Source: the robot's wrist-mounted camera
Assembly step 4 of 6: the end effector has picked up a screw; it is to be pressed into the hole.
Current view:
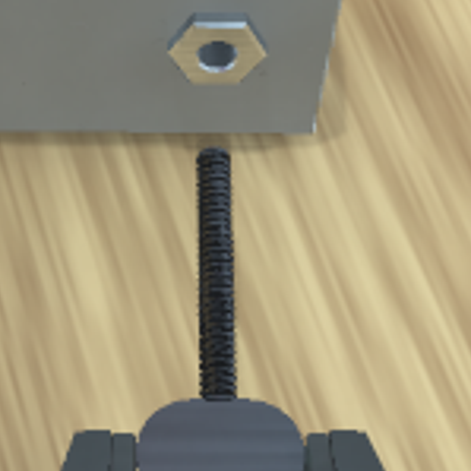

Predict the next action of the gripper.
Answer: Shift the screw 0.7 mm right and 1.0 mm closer to the camera. Then guide it straight in.
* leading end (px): (213,156)
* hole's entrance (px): (217,56)
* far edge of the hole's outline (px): (217,70)
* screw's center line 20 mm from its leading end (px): (216,311)
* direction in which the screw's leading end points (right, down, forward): [0.00, -0.93, 0.37]
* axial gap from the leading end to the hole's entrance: 13.2 mm
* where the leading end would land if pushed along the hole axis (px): (211,63)
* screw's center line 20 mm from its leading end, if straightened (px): (216,311)
